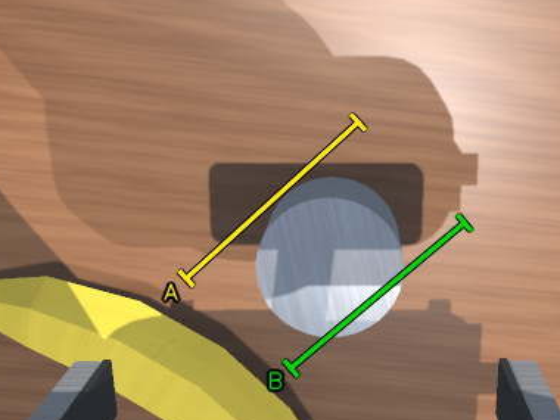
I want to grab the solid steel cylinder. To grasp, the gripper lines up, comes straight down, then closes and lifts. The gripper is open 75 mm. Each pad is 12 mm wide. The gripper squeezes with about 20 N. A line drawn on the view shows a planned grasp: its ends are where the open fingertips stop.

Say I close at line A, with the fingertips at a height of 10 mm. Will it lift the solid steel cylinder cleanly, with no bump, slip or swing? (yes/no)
no
